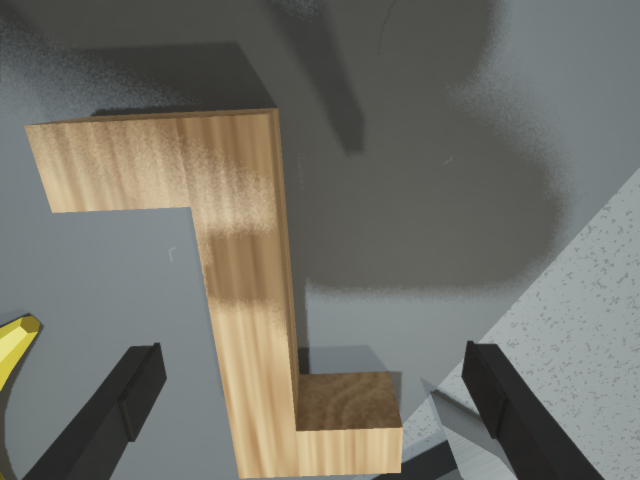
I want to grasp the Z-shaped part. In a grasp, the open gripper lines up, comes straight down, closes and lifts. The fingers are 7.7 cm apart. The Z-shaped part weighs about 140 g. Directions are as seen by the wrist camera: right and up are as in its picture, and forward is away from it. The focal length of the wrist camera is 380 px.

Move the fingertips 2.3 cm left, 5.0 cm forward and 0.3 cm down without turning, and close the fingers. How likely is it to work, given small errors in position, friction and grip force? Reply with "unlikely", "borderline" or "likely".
likely
